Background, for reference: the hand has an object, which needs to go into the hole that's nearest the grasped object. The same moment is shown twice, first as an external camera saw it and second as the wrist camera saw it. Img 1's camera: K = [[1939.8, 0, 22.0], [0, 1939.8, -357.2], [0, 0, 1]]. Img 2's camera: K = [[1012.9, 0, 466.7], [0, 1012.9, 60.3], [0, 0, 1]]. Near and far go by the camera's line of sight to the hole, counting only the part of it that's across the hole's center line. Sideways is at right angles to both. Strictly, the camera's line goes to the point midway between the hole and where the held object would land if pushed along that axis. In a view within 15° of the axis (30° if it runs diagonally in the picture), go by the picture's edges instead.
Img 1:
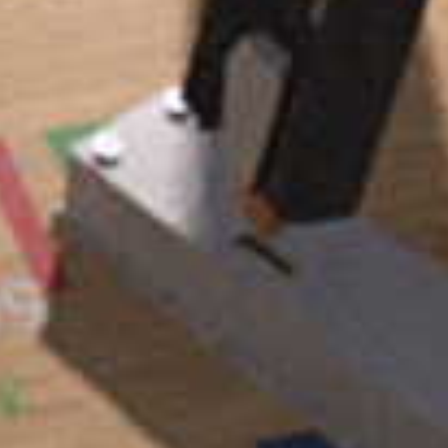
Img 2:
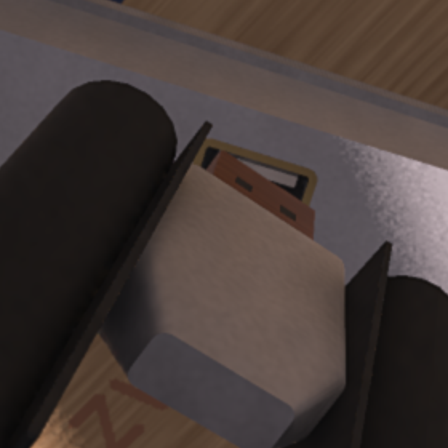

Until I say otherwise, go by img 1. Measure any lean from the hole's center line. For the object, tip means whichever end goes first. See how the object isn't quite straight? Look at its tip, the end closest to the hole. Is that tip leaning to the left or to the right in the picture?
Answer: Right
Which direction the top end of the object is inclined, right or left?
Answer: It is inclined to the left.
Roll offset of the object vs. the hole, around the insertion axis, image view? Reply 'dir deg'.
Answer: cw 18
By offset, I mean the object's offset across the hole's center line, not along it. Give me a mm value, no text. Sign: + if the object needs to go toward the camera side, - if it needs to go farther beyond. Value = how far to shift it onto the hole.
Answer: -1.8
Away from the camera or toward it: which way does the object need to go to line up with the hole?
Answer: away
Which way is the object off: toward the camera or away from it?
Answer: Toward the camera, 1.8 mm.
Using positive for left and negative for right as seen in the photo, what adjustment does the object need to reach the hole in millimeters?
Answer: -2.7 mm
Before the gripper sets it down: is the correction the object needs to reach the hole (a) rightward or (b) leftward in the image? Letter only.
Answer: a
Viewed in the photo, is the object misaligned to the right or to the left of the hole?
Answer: Left
